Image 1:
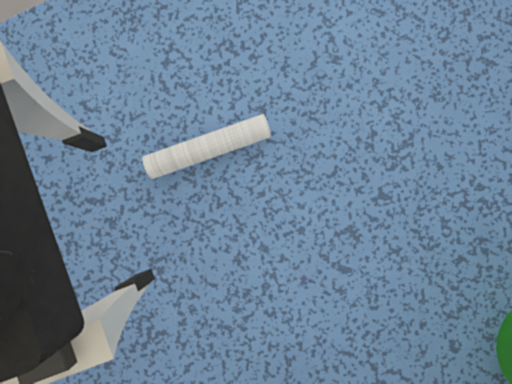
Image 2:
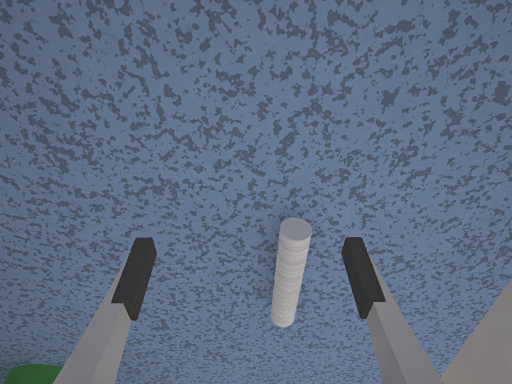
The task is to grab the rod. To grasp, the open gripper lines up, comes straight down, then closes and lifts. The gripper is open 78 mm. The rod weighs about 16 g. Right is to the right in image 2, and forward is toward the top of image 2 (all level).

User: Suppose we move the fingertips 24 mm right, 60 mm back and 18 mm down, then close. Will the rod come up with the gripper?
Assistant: No

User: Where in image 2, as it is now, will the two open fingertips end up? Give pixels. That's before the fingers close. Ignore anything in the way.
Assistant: [224, 290] and [357, 289]

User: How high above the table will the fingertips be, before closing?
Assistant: 16 mm
